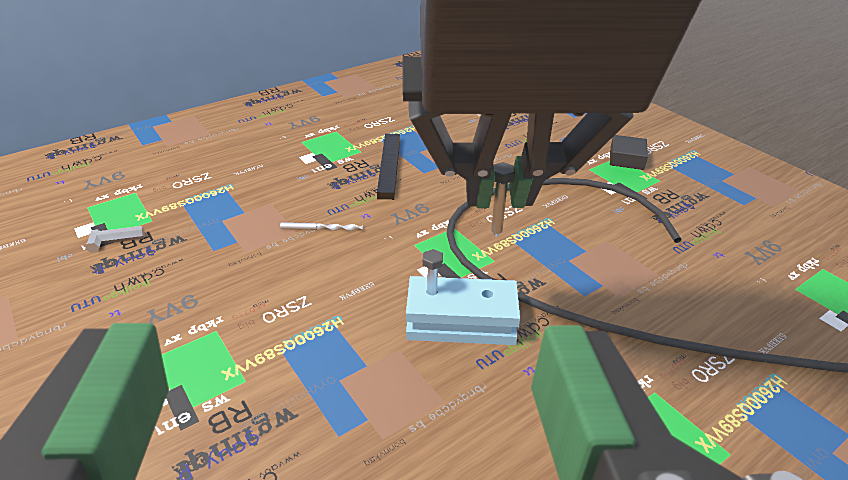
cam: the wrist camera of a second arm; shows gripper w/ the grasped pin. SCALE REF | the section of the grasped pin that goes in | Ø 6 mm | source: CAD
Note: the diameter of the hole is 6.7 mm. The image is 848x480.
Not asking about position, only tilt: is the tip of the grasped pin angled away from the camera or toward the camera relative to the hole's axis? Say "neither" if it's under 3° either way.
neither

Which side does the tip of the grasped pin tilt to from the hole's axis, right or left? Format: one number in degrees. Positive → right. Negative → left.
0

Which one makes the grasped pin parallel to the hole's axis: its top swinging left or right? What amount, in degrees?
0°

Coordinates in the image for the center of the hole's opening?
(487, 293)

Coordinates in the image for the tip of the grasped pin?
(496, 235)

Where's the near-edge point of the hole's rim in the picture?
(486, 297)

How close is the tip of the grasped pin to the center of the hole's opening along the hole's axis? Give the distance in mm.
43.6 mm

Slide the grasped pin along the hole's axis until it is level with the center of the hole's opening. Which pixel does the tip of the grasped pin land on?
(490, 294)

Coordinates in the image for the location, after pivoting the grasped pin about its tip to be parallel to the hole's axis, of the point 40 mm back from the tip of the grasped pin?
(503, 171)
